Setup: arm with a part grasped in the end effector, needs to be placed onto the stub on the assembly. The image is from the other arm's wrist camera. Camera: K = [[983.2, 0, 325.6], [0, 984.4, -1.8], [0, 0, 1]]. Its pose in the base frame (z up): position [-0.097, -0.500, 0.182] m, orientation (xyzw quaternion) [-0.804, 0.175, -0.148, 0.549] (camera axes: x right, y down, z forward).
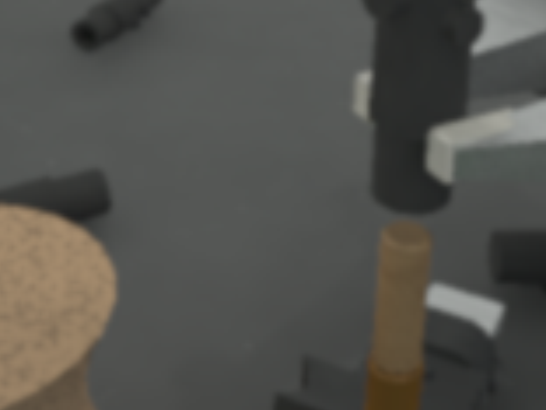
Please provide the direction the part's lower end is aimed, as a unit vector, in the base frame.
[0.01, 0.00, -1.00]

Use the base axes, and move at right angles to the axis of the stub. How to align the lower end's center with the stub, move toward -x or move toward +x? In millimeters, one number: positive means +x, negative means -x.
-2.1

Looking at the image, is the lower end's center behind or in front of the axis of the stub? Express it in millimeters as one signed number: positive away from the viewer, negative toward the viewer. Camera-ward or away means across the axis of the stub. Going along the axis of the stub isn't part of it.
3.9

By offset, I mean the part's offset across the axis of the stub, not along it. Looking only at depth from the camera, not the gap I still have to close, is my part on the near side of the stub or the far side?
It's on the far side.

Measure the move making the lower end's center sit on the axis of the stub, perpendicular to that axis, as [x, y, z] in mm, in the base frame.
[-2.1, -3.2, 0.0]

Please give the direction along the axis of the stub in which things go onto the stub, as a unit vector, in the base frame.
[0.00, 0.00, -1.00]

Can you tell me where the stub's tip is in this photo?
[407, 233]

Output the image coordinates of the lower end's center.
[410, 193]

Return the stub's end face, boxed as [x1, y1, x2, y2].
[385, 220, 428, 245]

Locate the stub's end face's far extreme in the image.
[408, 221]

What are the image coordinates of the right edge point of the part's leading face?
[451, 197]

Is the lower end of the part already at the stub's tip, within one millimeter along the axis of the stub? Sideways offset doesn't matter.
no

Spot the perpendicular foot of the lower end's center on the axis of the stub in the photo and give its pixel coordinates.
[409, 203]

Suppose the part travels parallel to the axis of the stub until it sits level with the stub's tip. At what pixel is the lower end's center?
[407, 222]
